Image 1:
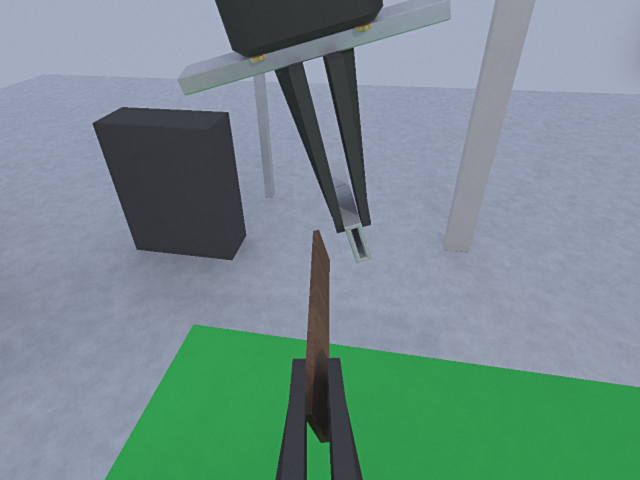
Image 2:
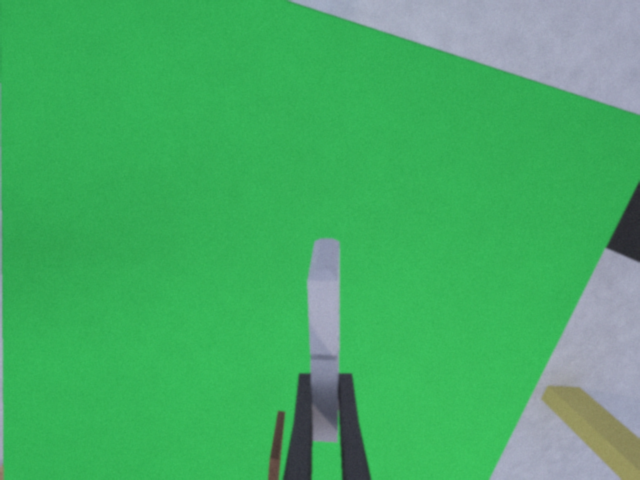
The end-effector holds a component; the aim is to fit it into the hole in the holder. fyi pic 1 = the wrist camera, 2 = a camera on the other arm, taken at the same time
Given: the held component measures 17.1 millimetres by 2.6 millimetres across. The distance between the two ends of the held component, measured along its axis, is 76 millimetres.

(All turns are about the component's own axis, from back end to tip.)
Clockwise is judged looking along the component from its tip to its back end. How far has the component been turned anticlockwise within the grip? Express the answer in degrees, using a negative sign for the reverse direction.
-15
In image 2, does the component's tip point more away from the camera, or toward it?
toward
